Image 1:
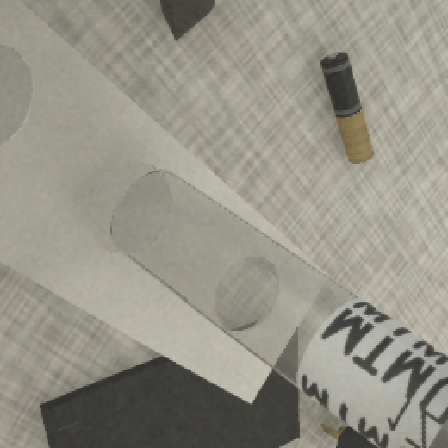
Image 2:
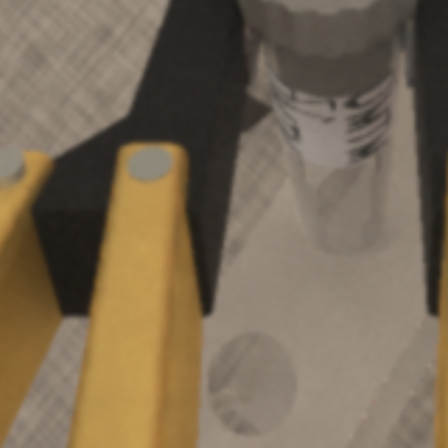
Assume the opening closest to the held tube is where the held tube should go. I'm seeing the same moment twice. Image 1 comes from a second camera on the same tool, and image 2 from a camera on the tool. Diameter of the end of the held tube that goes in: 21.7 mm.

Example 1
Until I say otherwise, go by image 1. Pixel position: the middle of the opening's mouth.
[131, 208]
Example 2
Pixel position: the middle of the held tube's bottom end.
[144, 210]
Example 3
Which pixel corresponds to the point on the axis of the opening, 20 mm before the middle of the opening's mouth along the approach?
[171, 227]
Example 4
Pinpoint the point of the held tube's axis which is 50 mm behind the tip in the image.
[300, 322]
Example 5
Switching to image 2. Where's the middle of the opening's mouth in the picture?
[358, 209]
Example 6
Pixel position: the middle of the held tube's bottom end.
[343, 210]
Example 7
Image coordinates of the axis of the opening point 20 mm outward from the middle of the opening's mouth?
[333, 204]
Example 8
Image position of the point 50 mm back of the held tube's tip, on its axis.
[338, 128]
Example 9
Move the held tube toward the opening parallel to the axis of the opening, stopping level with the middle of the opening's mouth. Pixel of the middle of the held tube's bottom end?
[353, 212]
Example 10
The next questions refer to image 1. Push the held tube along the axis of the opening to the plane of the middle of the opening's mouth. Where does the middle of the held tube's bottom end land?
[129, 203]
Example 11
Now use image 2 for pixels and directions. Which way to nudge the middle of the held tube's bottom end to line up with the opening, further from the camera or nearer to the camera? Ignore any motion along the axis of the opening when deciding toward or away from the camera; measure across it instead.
Nearer
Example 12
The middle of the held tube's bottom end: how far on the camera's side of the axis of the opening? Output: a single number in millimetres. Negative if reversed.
-1
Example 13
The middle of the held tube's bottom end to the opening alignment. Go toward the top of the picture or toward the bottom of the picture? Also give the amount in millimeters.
Up, 1 mm
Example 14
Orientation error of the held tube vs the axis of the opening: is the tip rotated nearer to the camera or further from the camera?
Further
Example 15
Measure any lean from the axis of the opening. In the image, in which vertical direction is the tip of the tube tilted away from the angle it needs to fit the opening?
Down
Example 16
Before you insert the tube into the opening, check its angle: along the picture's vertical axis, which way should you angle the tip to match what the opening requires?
Up
